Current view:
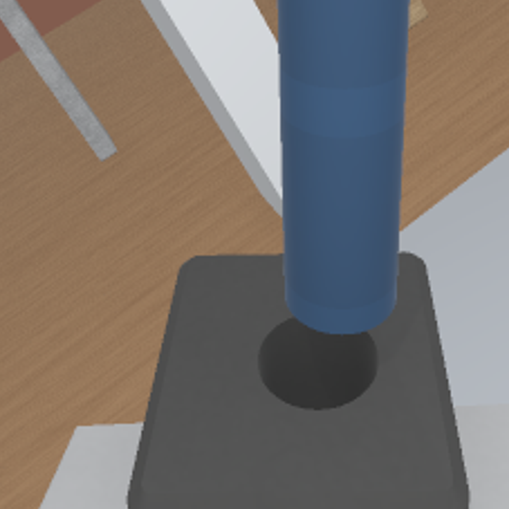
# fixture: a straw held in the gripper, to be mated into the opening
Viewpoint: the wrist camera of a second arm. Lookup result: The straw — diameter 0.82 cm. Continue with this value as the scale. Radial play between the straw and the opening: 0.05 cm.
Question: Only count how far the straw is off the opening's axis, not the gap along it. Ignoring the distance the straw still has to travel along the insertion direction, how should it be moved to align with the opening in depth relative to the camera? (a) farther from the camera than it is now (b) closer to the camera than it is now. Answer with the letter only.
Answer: b
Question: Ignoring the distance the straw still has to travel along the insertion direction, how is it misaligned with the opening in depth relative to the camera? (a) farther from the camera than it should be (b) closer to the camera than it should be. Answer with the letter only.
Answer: a
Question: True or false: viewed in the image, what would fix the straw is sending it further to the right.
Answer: False
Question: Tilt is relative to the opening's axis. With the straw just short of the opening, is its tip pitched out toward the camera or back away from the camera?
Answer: Out toward the camera
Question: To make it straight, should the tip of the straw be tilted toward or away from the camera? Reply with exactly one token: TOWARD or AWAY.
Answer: AWAY
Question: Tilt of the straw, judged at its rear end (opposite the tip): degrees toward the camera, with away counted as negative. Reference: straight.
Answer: -2°
